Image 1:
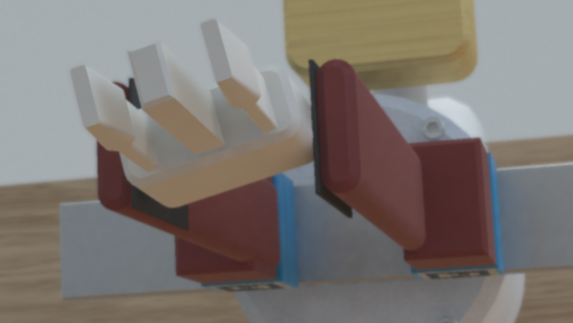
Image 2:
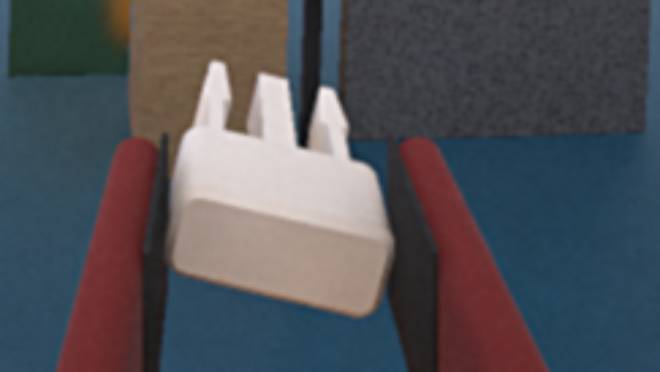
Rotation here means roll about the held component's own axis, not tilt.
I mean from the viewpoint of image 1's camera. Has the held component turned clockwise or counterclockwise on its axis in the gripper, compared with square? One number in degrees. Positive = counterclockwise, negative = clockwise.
13.7

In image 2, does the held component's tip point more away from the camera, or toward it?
away
